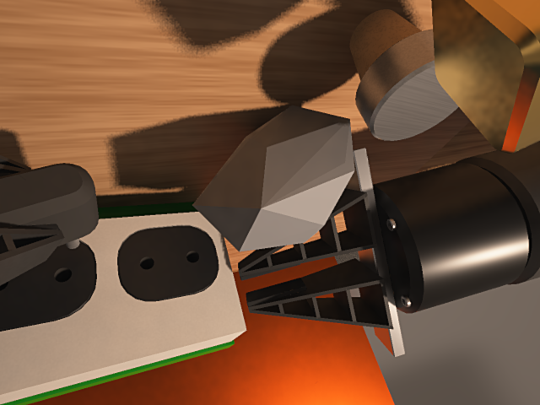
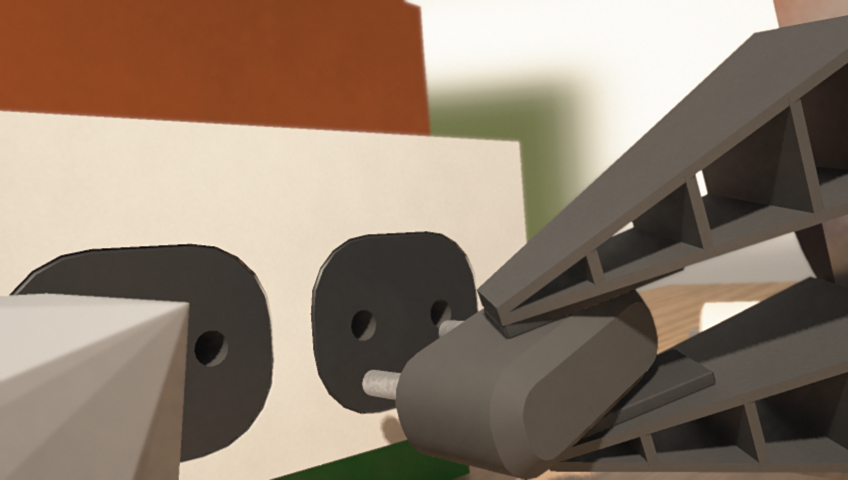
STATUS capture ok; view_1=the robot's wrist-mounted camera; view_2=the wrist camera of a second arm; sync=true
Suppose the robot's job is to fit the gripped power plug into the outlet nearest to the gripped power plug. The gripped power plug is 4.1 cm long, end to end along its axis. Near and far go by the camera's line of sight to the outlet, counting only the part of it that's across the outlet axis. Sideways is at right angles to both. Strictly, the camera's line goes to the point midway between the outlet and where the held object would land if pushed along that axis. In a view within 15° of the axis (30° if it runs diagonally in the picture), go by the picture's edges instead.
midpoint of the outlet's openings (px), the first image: (31, 279)
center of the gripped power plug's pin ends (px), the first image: (43, 255)
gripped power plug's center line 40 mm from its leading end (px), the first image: (14, 194)
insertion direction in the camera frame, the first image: [-0.35, 0.53, 0.77]
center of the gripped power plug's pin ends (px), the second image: (410, 356)
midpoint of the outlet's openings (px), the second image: (403, 319)
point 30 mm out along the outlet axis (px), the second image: (523, 323)
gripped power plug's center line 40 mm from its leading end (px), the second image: (593, 374)
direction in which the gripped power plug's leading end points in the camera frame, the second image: [-0.65, 0.05, 0.76]
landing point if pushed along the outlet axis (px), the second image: (387, 353)
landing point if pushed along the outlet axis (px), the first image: (47, 261)
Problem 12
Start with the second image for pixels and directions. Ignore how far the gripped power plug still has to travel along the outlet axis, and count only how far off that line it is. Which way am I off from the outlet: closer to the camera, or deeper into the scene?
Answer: Closer to the camera.
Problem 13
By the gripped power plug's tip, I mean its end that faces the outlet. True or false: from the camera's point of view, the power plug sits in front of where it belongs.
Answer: True
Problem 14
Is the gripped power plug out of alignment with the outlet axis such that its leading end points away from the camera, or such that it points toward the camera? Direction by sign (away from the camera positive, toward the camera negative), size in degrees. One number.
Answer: +1
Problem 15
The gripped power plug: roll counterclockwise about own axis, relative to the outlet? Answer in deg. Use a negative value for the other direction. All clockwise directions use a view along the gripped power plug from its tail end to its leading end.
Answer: +20
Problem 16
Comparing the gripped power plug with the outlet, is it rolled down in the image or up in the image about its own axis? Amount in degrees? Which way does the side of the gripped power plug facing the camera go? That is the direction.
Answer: down, 20°
